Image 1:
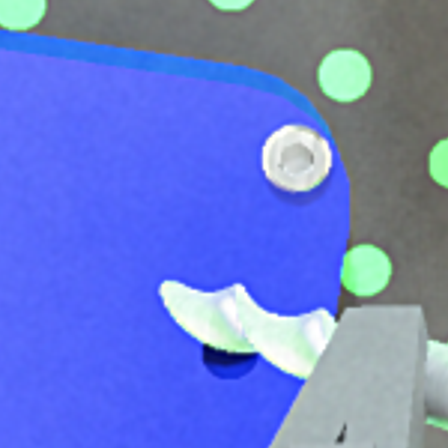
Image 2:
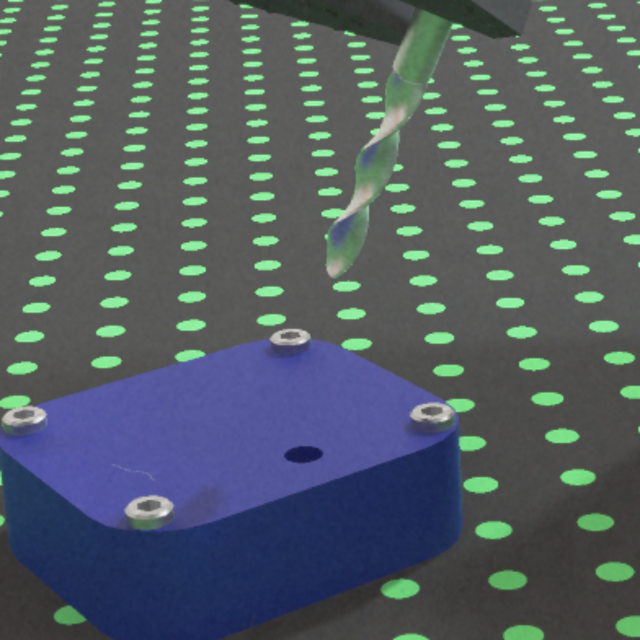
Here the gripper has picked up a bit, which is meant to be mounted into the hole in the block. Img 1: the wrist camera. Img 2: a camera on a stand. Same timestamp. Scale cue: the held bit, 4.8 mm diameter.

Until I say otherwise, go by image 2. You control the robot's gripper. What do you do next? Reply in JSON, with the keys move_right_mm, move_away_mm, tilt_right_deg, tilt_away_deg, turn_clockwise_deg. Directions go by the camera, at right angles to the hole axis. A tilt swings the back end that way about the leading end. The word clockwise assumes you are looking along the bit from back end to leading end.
{"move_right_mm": -5.3, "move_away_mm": -8.9, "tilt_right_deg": -20, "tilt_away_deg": 20, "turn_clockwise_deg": 0}
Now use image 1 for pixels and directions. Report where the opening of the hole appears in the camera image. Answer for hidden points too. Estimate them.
x=230, y=352
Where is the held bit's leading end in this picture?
x=184, y=302
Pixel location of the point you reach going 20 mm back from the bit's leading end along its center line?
x=320, y=345
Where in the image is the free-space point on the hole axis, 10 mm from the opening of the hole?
x=230, y=384
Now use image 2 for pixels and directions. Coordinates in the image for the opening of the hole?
x=303, y=454
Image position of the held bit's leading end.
x=334, y=267
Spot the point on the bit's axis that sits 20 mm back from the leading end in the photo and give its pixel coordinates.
x=382, y=144
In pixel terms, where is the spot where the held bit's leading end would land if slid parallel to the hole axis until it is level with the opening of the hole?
x=343, y=422
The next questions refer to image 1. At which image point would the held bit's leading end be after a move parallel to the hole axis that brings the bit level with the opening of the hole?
x=190, y=243
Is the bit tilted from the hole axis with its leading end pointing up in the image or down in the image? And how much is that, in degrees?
2° down
